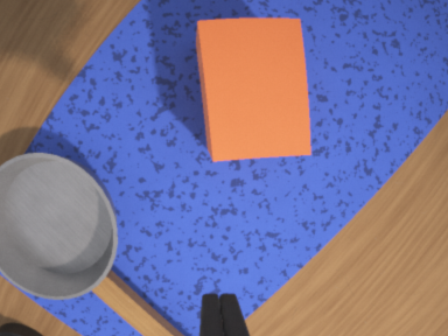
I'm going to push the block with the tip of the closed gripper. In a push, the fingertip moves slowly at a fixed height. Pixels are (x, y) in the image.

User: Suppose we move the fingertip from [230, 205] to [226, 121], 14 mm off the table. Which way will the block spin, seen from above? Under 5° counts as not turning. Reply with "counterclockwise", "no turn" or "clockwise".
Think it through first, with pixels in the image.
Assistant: In the image, it goes mostly up.
The center of mass is at [248, 90]. Projected to the push's height, it's at [244, 91].
The push's line passes left of the center of mass.
Pushing up, left of the center of mass, turns it clockwise.
Answer: clockwise
